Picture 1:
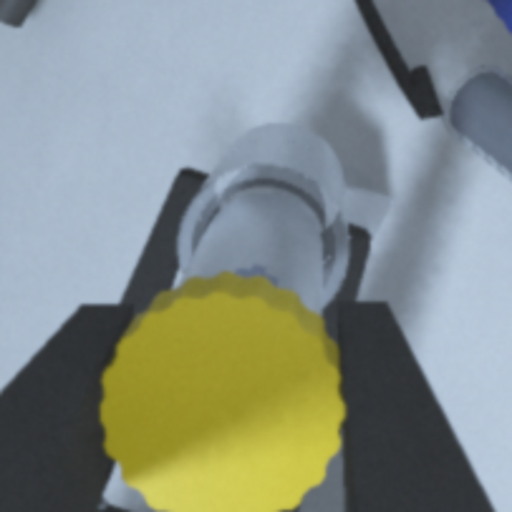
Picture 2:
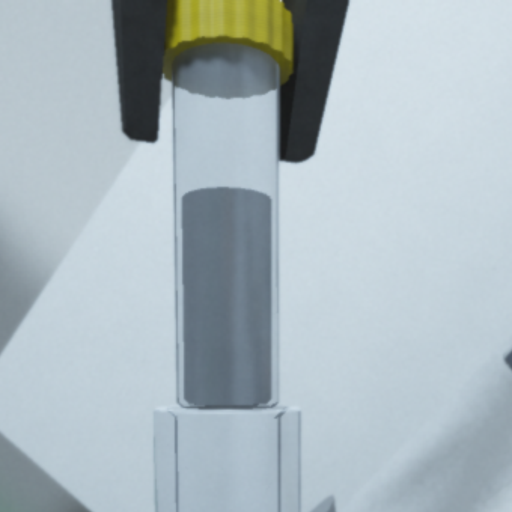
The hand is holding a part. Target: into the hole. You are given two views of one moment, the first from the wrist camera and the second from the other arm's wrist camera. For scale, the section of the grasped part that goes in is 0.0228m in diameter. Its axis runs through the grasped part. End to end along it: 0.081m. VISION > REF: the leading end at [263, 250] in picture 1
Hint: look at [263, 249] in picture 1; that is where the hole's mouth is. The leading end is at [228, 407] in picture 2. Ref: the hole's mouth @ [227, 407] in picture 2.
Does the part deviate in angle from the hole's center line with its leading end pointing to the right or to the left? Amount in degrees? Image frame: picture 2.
0°
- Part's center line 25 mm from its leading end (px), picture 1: [254, 285]
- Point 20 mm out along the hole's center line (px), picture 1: [256, 275]
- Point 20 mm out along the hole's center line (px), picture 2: [227, 316]
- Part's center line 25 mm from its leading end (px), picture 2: [227, 292]
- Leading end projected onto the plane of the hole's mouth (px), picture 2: [228, 407]
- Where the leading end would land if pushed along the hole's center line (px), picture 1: [263, 250]
